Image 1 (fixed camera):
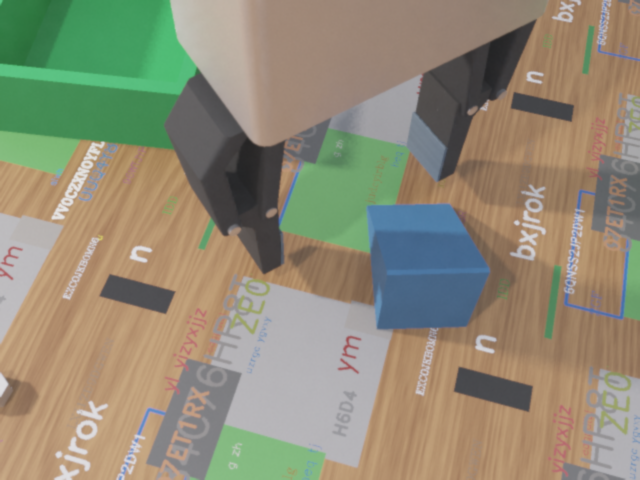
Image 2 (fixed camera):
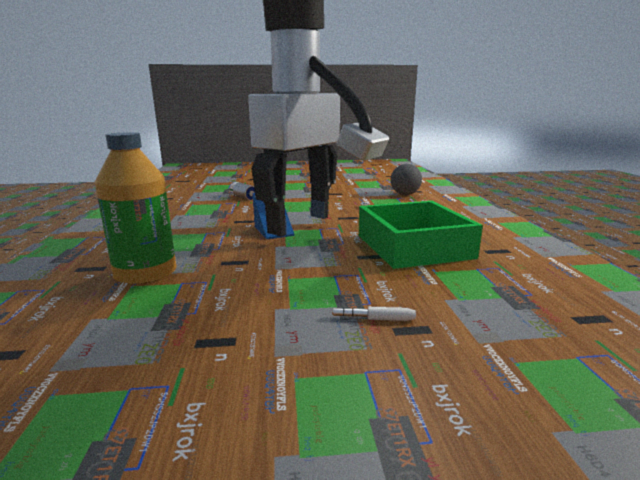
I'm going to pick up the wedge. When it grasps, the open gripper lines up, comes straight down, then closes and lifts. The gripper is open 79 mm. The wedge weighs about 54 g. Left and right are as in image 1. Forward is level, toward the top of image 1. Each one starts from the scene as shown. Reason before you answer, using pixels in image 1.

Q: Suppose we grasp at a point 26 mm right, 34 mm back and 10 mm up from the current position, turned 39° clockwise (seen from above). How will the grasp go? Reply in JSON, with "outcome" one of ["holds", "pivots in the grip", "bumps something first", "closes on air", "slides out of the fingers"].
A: Open fingertips: (318, 249) and (512, 271)
Their height above the table: 22 mm
Way in: clear.
The fingers overlap it by 24 mm from their tips.
Width at the pads: 40 mm
Once gripped, the pads press on it head-on.
Weight: about 54 g
Center of mass: (421, 264), 3 mm horizontally from the middle of where it's gripped
The pads can hold that.
Answer: {"outcome": "holds"}

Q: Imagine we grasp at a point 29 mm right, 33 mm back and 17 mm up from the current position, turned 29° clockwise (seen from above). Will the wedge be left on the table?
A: Open fingertips: (325, 253) and (521, 245)
Their height above the table: 30 mm
Way in: clear.
The fingers overlap it by 13 mm from their tips.
Width at the pads: 37 mm
Once gripped, the pads press on it head-on.
Weight: about 54 g
Center of mass: (421, 264), 4 mm horizontally from the middle of where it's gripped
The pads can hold that.
Answer: No.

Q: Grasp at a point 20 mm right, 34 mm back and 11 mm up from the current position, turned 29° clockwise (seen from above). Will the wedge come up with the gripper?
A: Open fingertips: (302, 261) and (496, 253)
Their height above the table: 24 mm
Way in: clear.
The fingers overlap it by 19 mm from their tips.
Width at the pads: 37 mm
Once gripped, the pads press on it head-on.
Weight: about 54 g
Center of mass: (421, 264), 1 mm horizontally from the middle of where it's gripped
The pads can hold that.
Answer: Yes.

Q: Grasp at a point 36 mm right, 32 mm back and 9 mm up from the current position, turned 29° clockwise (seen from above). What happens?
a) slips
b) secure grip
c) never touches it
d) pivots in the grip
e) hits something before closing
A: Open fingertips: (342, 259) and (533, 251)
Their height above the table: 22 mm
Way in: clear.
The fingers overlap it by 20 mm from their tips.
Width at the pads: 37 mm
Once gripped, the pads press on it head-on.
Weight: about 54 g
Center of mass: (421, 264), 0 mm horizontally from the middle of where it's gripped
The pads can hold that.
Answer: b

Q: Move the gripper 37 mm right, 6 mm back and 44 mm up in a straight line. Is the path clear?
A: Path of the gripper's tip: (348, 202) to (450, 152)
Height above the table: 13 mm to 57 mm
Nothing is in the way.
Answer: Yes.
